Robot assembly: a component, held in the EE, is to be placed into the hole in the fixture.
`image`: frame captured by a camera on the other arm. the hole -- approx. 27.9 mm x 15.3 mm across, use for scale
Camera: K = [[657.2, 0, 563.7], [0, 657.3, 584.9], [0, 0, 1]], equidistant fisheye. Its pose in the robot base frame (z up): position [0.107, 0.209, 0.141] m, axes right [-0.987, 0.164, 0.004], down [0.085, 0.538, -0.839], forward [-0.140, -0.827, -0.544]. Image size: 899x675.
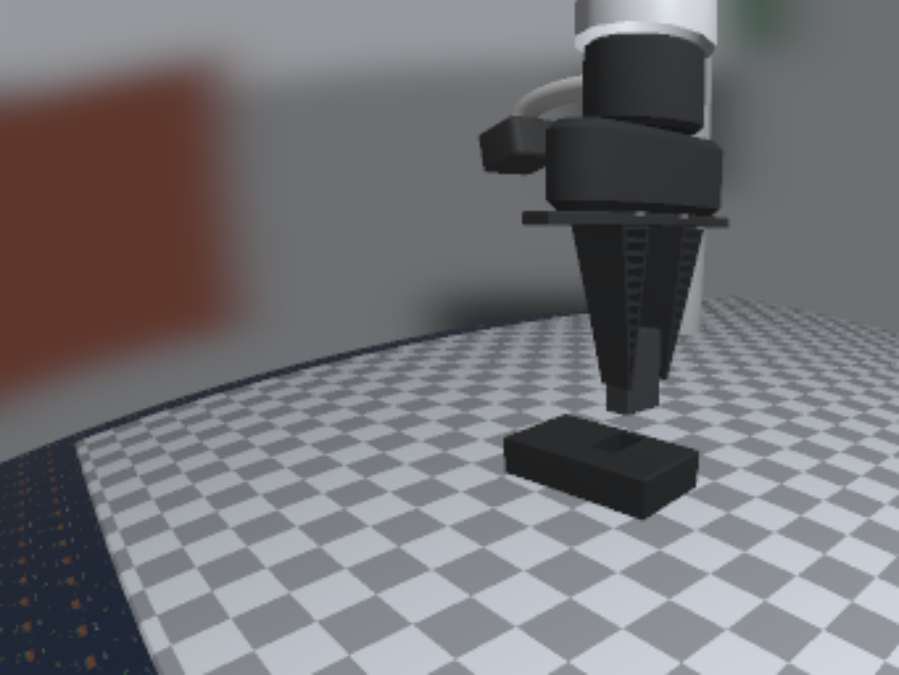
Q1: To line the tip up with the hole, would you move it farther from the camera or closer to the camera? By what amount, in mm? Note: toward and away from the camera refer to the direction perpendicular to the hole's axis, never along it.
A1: Hard to tell from this view: somewhere between 3.0 mm closer and 14.0 mm farther. A closer look or another angle would help.
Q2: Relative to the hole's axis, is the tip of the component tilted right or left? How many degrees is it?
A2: right, 1 degree
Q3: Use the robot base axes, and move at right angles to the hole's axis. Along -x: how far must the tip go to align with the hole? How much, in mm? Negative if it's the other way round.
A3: -5.6
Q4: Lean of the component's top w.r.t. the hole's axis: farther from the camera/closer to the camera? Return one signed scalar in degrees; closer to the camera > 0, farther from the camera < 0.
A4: -3
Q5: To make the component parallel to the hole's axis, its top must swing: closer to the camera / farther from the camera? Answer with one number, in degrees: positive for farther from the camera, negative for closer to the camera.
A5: -3
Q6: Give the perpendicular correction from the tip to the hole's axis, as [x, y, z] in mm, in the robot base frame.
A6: [5.6, -6.5, 0.0]
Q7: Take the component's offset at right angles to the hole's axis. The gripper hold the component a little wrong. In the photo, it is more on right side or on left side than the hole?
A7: Right side
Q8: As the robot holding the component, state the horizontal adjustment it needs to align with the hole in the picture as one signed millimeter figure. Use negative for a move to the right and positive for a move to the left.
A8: +7.1 mm
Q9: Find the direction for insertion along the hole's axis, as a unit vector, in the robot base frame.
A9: [0.00, 0.00, -1.00]
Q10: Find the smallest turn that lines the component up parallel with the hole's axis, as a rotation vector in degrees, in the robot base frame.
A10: [-3, 0, 0]
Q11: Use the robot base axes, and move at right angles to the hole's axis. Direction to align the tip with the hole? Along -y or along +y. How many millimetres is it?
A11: Can't tell exactly from this view: probably between 18.0 mm -y and 4.0 mm -y. A closer look or another angle would help.
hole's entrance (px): (617, 442)
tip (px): (632, 409)
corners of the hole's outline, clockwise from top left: (589, 446), (620, 432), (644, 439), (613, 453)
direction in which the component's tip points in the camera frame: [0.01, 0.87, 0.49]
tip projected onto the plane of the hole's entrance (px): (631, 446)
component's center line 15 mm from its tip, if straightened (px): (634, 380)
